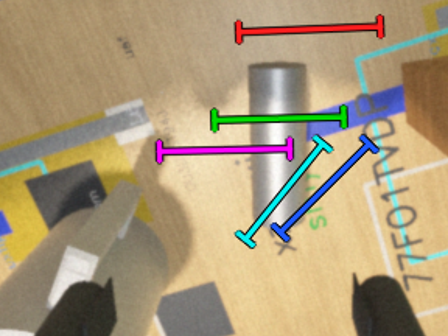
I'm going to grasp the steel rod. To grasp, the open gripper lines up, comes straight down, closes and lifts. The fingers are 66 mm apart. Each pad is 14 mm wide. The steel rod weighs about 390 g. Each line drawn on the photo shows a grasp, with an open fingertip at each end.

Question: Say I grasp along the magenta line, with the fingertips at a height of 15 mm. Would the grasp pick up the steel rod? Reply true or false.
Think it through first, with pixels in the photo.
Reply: Open fingertips: (159, 151) and (289, 148)
Way in: a finger hits the steel rod at (291, 169).
Answer: false
